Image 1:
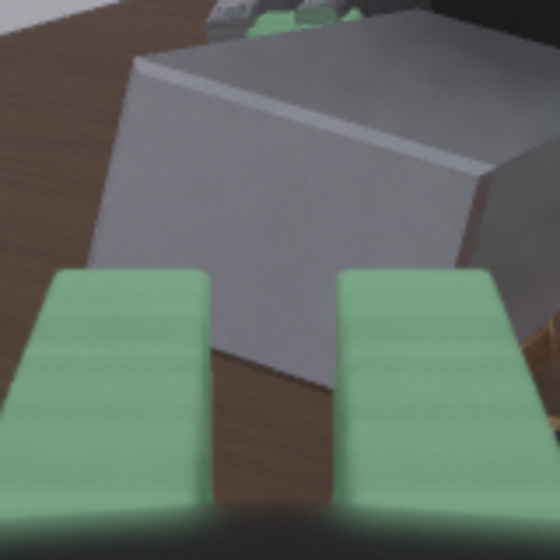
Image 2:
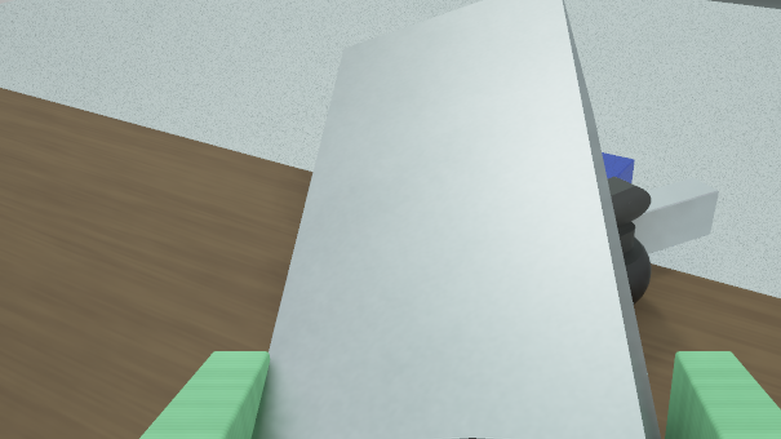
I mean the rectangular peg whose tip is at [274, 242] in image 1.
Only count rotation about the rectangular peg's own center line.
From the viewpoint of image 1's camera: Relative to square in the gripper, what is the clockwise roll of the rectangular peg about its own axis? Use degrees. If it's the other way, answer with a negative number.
19
